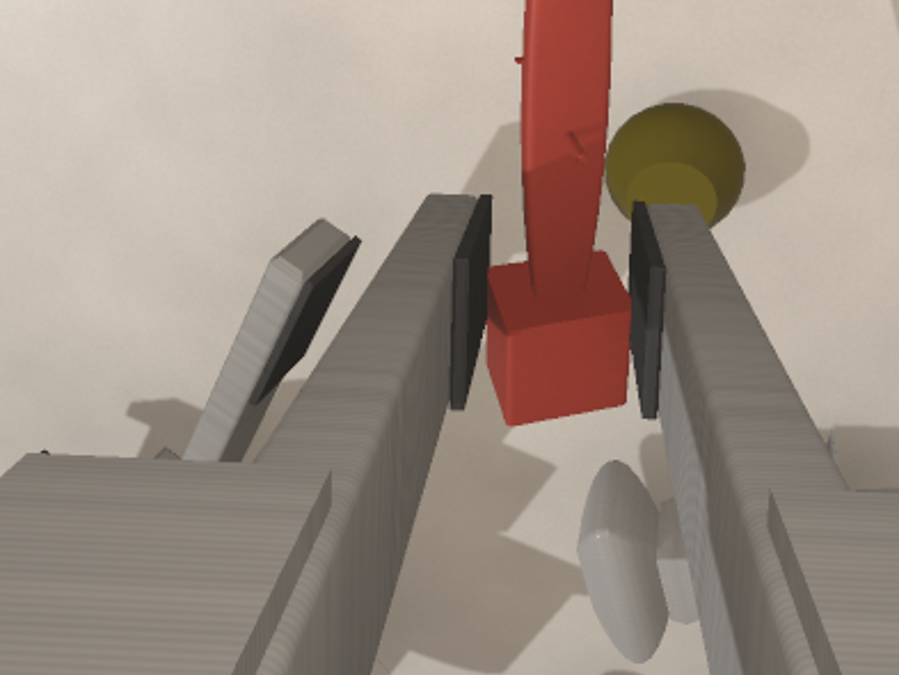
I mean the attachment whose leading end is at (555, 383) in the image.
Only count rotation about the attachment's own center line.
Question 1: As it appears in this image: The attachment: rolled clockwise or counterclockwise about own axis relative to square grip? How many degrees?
counterclockwise, 18 deg
